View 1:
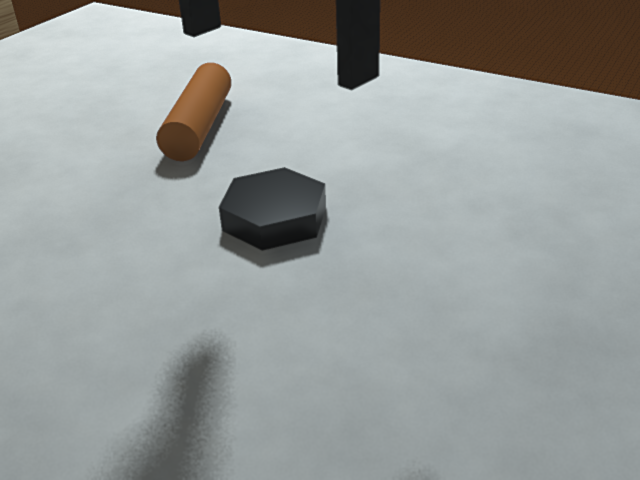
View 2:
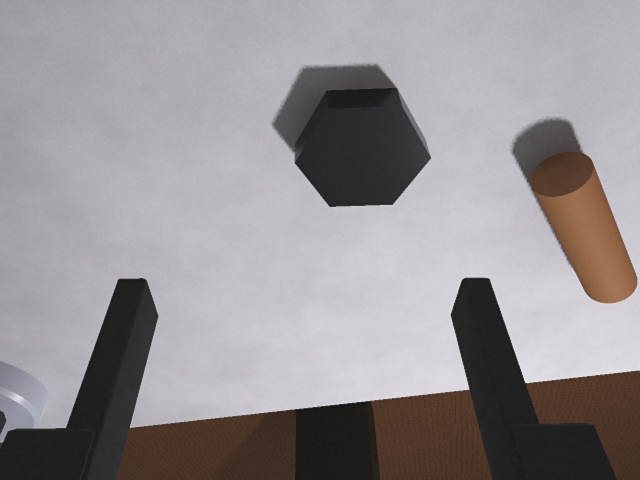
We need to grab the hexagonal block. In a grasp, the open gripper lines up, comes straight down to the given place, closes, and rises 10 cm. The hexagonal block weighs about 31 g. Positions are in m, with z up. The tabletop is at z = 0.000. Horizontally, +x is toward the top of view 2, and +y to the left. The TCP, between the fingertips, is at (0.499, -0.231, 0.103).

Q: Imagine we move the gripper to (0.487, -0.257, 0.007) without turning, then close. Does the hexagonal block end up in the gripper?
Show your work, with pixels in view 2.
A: Open fingertips: (268, 143) and (464, 144)
Their height above the table: 0.007 m
Way in: clear.
The fingers overlap it by 0.008 m from their tips.
Width at the pads: 0.059 m
Once gripped, the pads press on it head-on.
Weight: about 31 g
Center of mass: (361, 150), 0.003 m horizontally from the middle of where it's gripped
The pads can hold that.
Answer: Yes

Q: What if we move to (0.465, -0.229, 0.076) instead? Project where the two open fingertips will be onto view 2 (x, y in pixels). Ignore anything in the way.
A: (186, 298) and (419, 298)

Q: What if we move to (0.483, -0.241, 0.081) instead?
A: (210, 275) and (463, 274)

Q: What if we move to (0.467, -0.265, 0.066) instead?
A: (283, 273) and (507, 273)

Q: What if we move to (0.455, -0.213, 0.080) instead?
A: (146, 322) and (375, 321)
